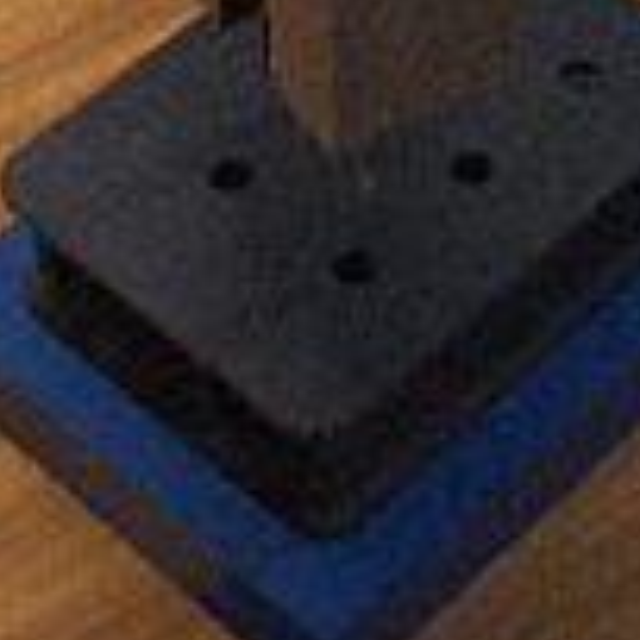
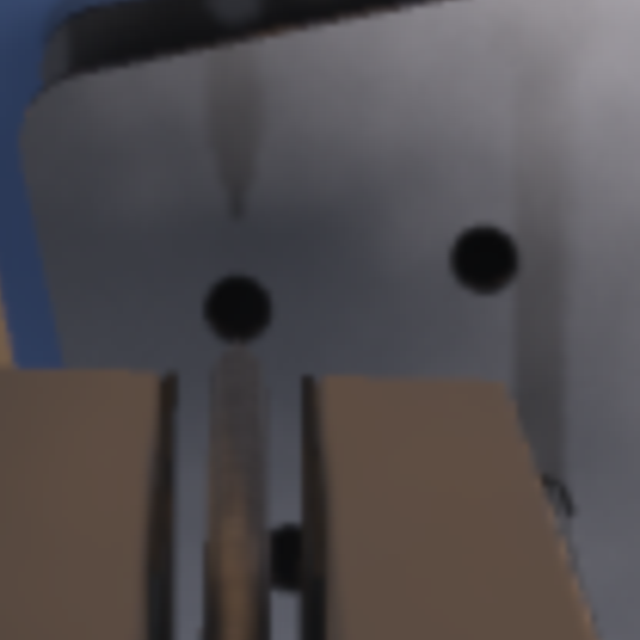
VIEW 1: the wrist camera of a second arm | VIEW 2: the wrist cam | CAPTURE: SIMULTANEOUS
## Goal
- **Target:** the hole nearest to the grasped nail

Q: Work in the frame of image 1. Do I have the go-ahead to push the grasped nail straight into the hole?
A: Yes. It's lined up and straight, so guide it straight in.
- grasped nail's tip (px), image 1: (351, 224)
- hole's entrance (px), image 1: (353, 265)
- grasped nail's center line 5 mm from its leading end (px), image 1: (350, 189)
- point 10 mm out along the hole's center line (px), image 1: (351, 195)
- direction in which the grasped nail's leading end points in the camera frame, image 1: [0.01, 0.66, 0.75]
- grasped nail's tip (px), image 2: (238, 345)
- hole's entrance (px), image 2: (238, 309)
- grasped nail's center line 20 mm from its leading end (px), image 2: (237, 492)
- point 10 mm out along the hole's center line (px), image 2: (237, 372)
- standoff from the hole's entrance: 5.9 mm
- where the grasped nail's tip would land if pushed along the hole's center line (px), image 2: (238, 309)
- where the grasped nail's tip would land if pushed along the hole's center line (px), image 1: (352, 265)
